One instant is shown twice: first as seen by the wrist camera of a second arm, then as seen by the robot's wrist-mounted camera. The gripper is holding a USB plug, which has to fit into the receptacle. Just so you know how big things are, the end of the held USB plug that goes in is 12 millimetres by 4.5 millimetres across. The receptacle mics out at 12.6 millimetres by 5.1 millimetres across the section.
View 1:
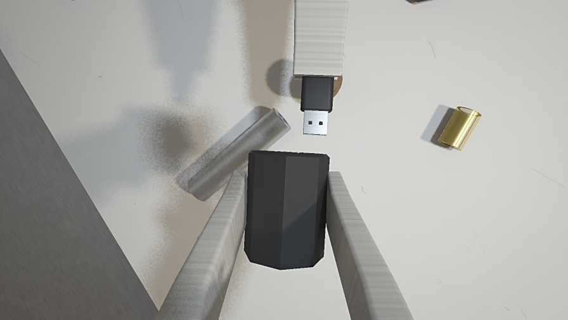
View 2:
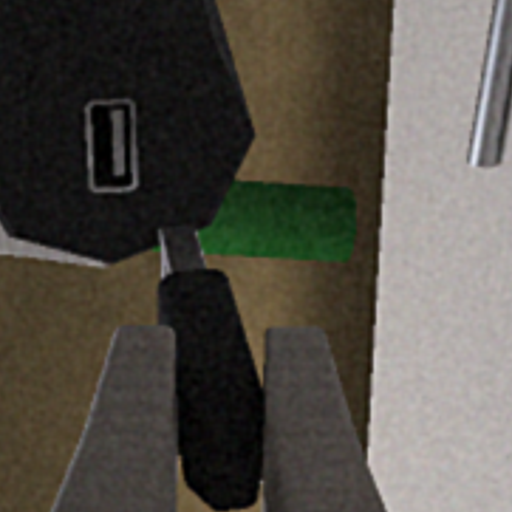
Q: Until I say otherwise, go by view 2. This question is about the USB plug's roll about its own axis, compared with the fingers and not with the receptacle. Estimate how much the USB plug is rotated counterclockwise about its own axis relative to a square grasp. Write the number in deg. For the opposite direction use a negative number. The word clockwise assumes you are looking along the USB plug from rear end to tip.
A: 0
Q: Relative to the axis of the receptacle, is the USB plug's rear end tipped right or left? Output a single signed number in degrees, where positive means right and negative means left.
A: 3
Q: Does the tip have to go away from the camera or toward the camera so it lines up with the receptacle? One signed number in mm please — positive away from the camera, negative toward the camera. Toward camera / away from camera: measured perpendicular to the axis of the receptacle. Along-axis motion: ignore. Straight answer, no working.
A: -13.2
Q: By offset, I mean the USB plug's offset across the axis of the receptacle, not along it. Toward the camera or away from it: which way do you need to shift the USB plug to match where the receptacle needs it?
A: Toward
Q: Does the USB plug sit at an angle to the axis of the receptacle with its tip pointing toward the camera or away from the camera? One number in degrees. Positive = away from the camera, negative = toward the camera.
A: 0
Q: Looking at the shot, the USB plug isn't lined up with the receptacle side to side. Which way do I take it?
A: Left
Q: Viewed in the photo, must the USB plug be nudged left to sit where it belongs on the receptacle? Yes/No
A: Yes
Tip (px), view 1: x=314, y=134
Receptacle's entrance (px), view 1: x=288, y=151
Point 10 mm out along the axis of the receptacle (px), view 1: x=289, y=131
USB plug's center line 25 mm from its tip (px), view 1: x=317, y=85
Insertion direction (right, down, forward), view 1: [-0.05, 1.00, 0.04]
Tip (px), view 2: x=178, y=263
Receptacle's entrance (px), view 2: x=111, y=146
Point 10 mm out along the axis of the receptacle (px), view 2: x=116, y=188
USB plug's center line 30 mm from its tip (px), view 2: x=218, y=418
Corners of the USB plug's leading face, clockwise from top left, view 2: x=159, y=226, x=194, y=223, x=195, y=297, x=162, y=301
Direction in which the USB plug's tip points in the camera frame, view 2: [-0.17, -0.58, 0.80]
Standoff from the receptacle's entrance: 9.3 mm
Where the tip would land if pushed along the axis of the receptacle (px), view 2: x=171, y=223
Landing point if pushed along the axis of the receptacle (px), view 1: x=313, y=153
